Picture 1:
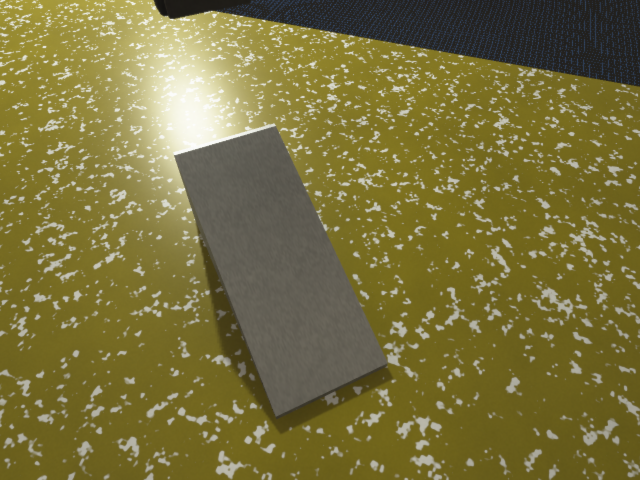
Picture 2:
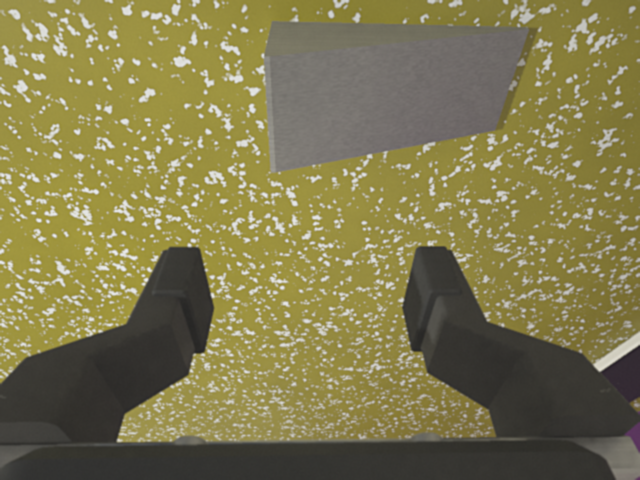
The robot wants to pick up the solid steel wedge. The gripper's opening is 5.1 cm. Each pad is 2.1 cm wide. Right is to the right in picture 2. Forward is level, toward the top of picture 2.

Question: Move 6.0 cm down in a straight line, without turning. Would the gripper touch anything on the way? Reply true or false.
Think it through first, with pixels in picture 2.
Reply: Path of the gripper's tip: [308, 279] to [308, 156]
Height above the table: 11.8 cm to 5.8 cm
Nothing is in the way.
Answer: false
